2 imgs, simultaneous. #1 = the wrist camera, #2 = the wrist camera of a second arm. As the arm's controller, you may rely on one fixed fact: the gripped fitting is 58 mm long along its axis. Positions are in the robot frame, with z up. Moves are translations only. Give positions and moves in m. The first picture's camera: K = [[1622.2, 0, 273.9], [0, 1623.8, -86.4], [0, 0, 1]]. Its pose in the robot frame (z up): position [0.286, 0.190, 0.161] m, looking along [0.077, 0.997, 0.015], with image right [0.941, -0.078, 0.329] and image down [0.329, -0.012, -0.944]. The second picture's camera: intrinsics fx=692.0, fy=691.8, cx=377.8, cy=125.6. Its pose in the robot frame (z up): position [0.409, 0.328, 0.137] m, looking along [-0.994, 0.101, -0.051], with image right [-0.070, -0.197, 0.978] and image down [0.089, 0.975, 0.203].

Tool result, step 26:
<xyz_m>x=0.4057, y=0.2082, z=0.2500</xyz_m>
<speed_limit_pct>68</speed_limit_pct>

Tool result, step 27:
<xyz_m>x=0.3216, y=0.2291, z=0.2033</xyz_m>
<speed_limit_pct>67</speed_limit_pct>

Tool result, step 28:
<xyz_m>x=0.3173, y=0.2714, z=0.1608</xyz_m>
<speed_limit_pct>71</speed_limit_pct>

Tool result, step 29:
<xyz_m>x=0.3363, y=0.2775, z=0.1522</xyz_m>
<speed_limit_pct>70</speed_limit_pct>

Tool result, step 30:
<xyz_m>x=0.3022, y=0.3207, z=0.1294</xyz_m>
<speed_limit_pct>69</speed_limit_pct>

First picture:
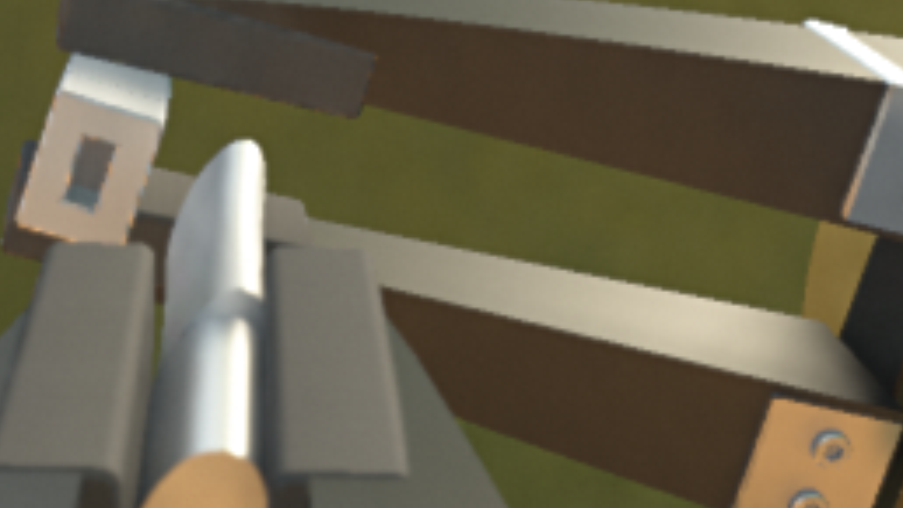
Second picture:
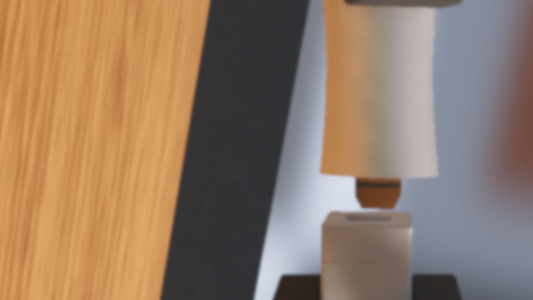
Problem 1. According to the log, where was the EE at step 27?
x=0.3216, y=0.2291, z=0.2033
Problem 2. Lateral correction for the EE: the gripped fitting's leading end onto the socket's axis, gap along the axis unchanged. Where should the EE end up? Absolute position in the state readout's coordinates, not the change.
x=0.2893, y=0.3212, z=0.1268
